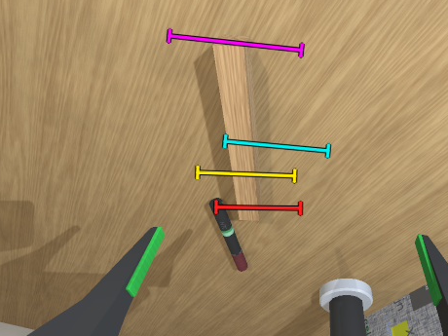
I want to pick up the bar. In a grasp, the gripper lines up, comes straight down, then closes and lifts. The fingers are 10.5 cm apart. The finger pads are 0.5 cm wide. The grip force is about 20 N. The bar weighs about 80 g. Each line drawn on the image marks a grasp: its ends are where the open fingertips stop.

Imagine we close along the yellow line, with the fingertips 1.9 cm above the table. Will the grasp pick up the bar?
Yes.
